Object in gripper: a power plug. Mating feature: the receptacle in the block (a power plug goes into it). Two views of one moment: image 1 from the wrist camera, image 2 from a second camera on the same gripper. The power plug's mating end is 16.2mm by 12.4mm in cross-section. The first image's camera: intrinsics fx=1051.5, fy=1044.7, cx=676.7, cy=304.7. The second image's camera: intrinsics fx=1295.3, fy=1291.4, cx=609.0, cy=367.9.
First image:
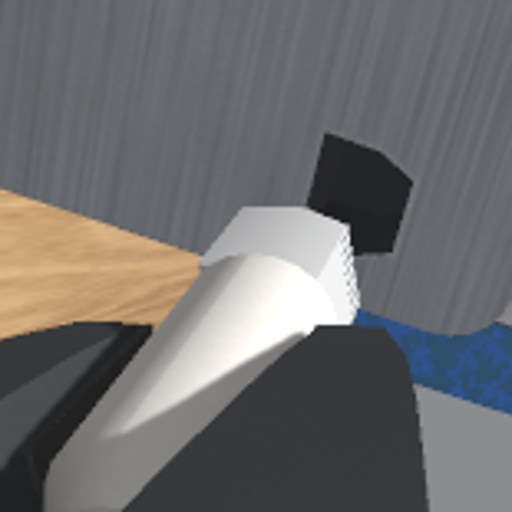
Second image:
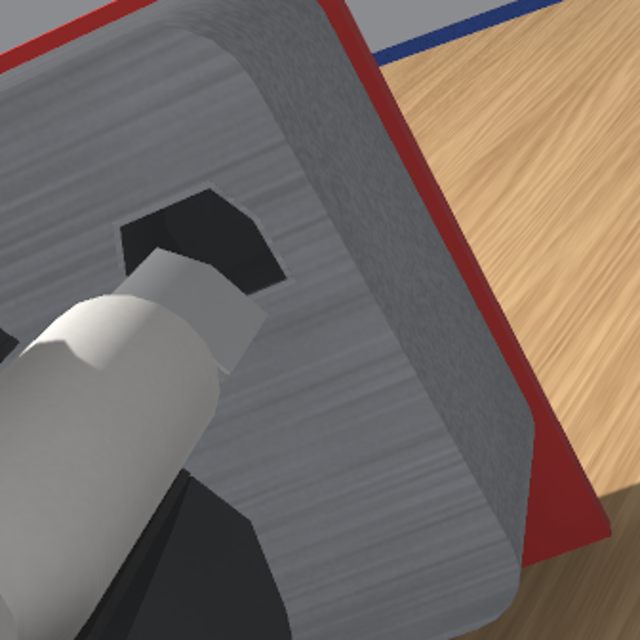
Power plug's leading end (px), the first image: (304, 264)
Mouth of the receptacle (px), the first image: (357, 201)
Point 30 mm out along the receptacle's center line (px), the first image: (287, 294)
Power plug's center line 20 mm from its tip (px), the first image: (254, 347)
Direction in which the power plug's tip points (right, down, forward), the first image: [-0.03, -0.49, 0.87]
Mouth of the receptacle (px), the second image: (195, 257)
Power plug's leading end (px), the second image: (171, 324)
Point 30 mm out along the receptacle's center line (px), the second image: (105, 374)
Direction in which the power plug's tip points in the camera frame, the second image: [-0.01, -0.40, 0.92]
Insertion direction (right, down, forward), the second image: [0.00, -0.45, 0.89]
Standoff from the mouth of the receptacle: 17.9 mm
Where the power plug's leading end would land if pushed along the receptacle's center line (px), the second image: (218, 259)
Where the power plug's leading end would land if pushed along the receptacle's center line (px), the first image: (344, 212)
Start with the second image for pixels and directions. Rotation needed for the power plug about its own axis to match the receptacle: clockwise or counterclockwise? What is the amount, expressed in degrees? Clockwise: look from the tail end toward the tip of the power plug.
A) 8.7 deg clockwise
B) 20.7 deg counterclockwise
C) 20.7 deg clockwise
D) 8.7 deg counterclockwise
C
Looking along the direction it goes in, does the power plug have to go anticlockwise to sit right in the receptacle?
No
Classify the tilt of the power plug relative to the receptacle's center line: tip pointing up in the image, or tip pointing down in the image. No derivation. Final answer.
Down
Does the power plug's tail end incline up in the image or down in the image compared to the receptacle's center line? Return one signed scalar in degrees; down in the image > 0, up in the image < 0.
-3.1
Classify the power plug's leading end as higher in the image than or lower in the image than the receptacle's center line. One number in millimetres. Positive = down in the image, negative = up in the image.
0.3
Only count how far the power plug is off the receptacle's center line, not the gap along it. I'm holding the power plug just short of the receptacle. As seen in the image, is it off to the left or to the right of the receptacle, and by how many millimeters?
To the right, 2.6 mm
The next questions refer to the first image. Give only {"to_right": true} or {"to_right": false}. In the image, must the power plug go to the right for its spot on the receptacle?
{"to_right": true}
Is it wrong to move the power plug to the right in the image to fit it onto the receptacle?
No
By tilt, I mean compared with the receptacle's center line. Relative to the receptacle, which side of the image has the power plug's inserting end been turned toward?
Left
